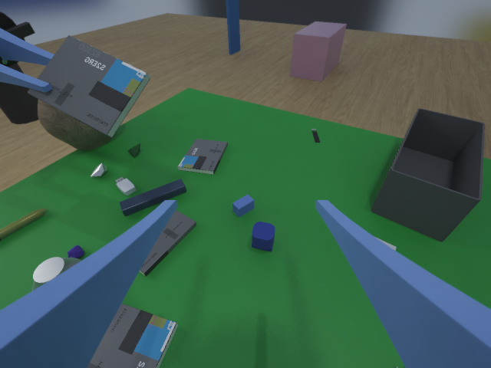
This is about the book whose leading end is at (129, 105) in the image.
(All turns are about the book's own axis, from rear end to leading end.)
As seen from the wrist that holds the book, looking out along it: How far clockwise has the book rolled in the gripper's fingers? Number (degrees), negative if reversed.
+28
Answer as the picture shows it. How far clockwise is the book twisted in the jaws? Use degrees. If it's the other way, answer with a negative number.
-28
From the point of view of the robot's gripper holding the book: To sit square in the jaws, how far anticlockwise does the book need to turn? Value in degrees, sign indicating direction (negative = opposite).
+28
